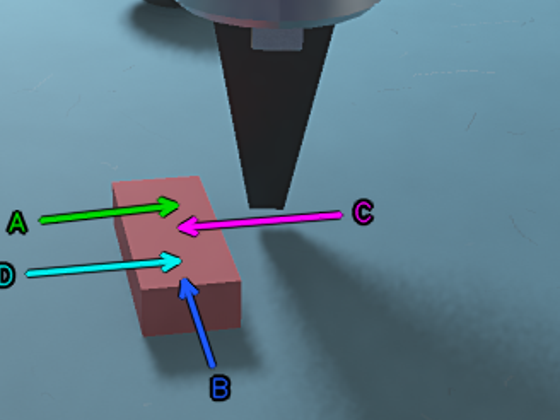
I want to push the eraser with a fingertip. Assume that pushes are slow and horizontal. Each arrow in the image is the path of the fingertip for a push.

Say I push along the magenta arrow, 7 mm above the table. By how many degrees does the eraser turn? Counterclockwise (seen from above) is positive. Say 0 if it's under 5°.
20

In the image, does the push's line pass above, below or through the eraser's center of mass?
Above it

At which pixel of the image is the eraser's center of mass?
(172, 250)

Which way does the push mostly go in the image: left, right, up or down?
left
